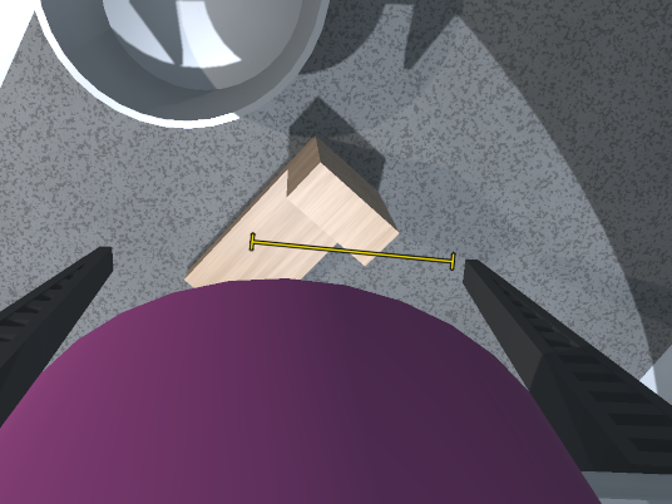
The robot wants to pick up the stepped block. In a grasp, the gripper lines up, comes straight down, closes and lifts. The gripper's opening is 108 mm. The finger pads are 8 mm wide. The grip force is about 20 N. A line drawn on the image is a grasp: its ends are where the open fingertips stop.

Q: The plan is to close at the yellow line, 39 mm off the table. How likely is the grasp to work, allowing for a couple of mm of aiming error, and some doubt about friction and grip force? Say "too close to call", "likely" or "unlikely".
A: unlikely
